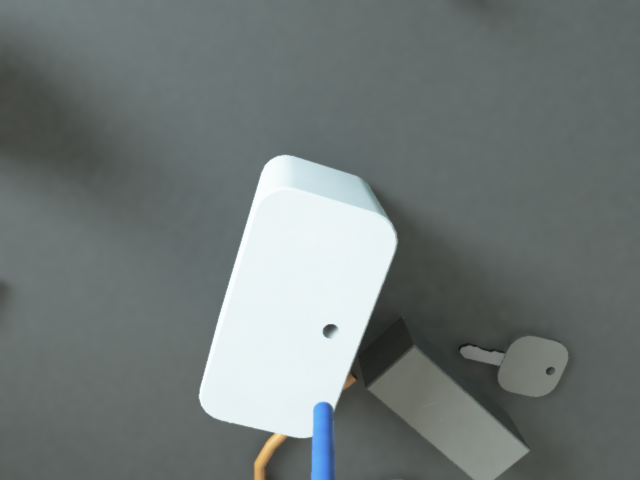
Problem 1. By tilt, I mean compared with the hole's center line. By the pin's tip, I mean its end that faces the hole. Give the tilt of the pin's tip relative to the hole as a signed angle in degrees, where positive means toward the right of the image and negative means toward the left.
+3°
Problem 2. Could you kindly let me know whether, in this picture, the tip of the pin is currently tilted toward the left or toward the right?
The tip is tilted toward the right.
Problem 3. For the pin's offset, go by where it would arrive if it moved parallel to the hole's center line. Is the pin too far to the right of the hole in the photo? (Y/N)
N
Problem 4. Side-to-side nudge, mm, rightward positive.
4.5 mm
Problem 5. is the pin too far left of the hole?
yes
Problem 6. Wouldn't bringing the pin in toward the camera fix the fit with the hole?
No
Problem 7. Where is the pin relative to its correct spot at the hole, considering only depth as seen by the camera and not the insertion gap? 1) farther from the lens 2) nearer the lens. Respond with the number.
2
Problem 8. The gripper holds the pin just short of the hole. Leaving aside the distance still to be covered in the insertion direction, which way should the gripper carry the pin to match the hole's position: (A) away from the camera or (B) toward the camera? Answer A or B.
A
